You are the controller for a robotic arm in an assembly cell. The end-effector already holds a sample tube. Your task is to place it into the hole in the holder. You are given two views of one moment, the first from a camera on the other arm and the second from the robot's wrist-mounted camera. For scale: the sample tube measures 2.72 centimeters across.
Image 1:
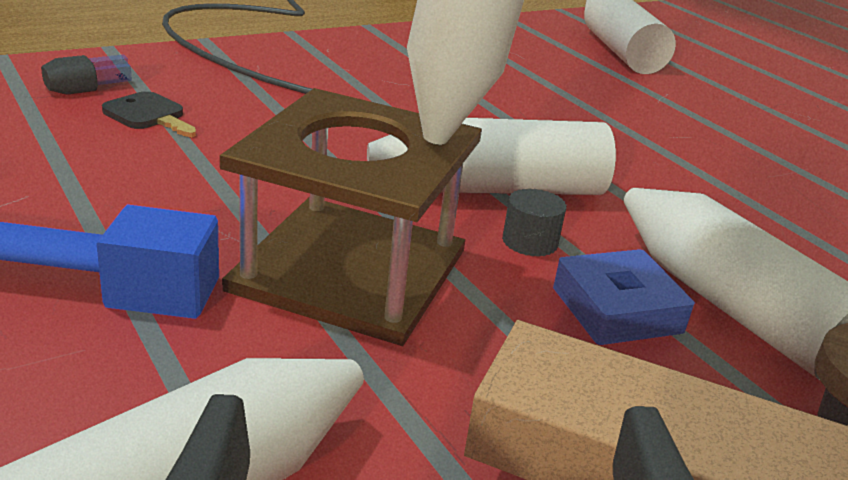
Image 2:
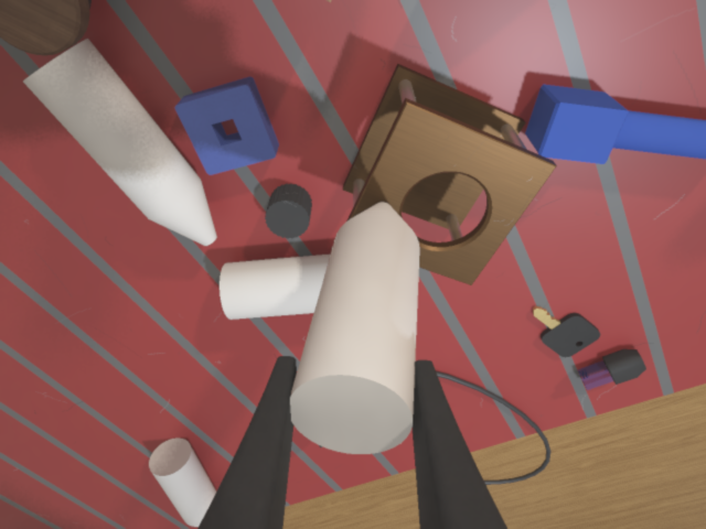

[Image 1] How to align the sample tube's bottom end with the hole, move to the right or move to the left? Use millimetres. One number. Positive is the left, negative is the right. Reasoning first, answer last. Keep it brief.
Tip at [435, 138], hole at [356, 134]
Gap along the axis ≈ 1.4 mm
Pushed straight in, it lands at [434, 143]
Its miss has a component of 78.9 px to the right
Scale that way ≈ 3.49 px/mm
Offset = 78.9 / 3.49 = 22.6 mm
=> +22.6
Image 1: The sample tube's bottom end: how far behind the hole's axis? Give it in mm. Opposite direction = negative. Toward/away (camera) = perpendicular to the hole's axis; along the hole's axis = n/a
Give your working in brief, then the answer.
Image 1: tip at [435, 138], hole at [356, 134]
Image 2: tip at [382, 210], hole at [445, 213]
Let g be the gap along the axis, d the offset away from image 1's camera, and s the offset to the right in image 1
s ≈ 22.6 mm
In image 1 it looks 0.6 mm out along the axis: 0.91 g + 0.42 d - 0.02 s = 0.6
In image 2 it looks -6.9 mm out along the axis: 0.53 g + 0.78 d - 0.32 s = -6.9
Solving: g = 1.4 mm, d = -0.5 mm
=> -0.5
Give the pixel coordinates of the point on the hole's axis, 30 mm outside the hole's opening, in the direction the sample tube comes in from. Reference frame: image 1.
[363, 32]
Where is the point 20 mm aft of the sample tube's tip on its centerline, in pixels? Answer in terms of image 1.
[451, 73]
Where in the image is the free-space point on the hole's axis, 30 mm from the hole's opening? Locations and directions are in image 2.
[458, 262]
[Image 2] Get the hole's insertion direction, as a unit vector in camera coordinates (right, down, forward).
[0.01, -0.59, 0.80]
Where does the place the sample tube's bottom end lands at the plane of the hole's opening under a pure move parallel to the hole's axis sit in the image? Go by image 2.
[382, 208]
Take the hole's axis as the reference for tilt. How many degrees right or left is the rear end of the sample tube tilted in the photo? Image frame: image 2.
7° left.
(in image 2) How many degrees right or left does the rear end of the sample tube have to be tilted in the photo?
7° right.
